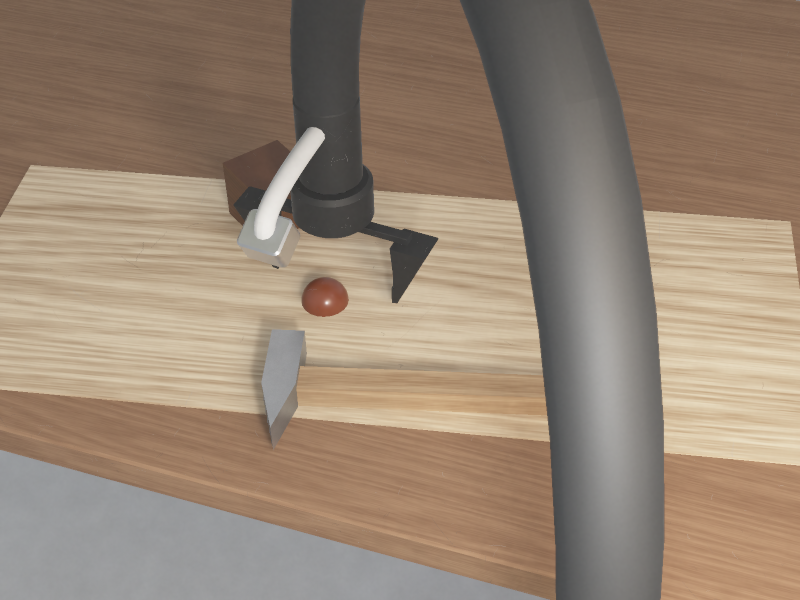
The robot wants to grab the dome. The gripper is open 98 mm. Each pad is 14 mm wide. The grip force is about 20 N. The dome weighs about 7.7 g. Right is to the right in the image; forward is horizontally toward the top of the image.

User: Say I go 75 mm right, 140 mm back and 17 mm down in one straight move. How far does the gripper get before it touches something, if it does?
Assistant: About 37 mm
